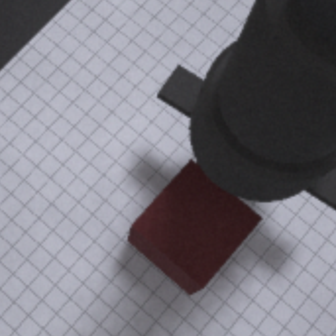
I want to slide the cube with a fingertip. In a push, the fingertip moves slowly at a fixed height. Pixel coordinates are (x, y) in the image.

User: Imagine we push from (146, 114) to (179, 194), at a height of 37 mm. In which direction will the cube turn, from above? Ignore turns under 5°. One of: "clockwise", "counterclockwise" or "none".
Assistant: none
